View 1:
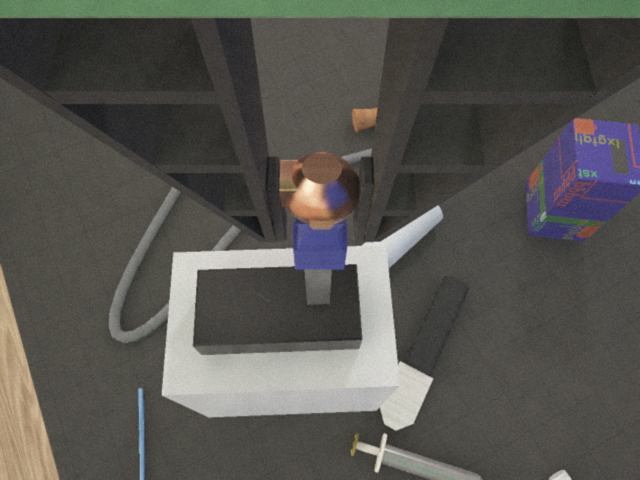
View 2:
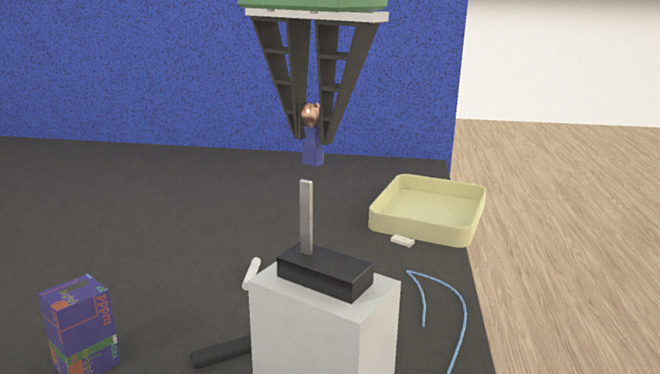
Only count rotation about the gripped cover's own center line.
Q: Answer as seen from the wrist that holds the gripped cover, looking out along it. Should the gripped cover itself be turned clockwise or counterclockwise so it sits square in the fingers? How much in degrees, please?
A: 0°
